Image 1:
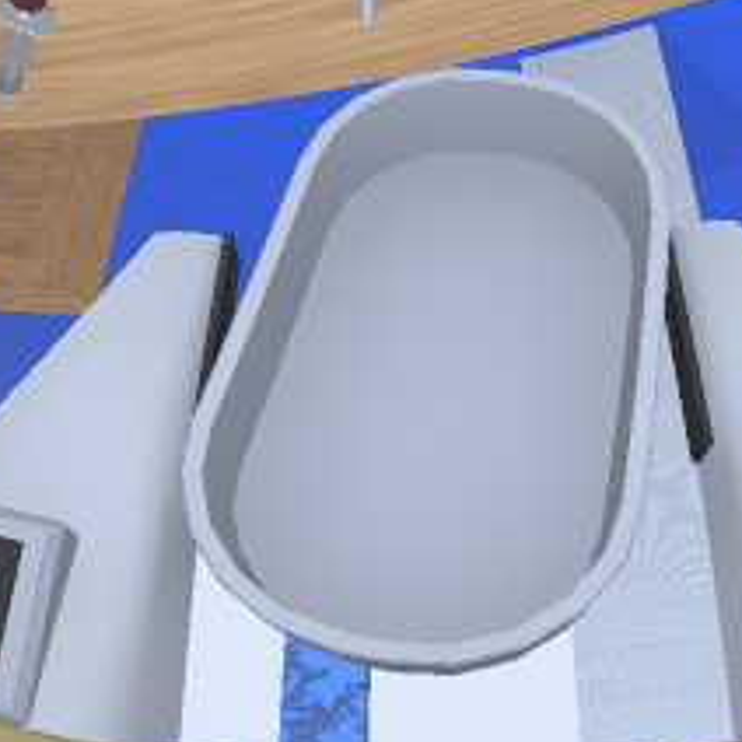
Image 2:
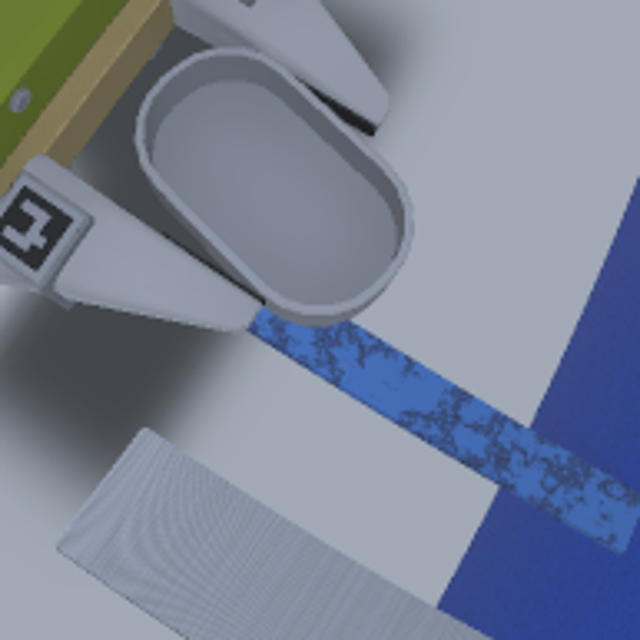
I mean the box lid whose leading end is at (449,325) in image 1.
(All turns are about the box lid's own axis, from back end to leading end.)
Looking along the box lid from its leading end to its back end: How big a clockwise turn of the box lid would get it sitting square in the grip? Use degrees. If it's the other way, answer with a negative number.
-13
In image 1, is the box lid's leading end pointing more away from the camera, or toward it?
Toward
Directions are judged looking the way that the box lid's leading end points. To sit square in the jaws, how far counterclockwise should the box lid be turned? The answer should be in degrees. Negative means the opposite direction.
-13
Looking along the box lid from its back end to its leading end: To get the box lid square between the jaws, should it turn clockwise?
Yes
